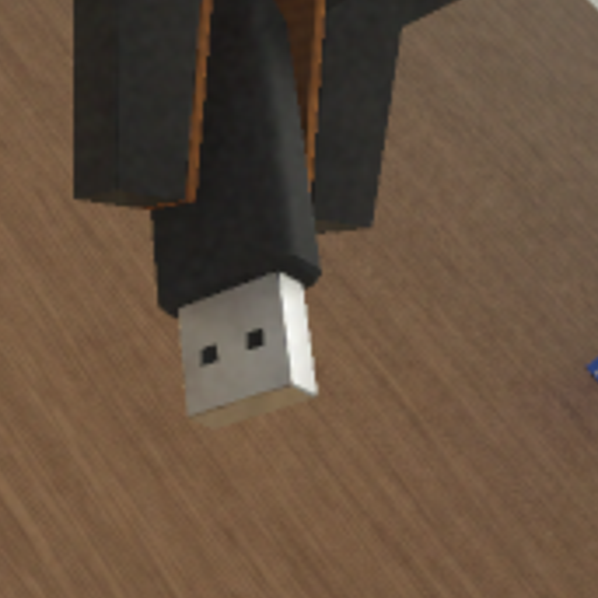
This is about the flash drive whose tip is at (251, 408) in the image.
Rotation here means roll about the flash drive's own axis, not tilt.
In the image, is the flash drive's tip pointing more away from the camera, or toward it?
toward
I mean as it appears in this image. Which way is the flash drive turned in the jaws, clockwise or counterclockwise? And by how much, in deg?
24.7 deg clockwise
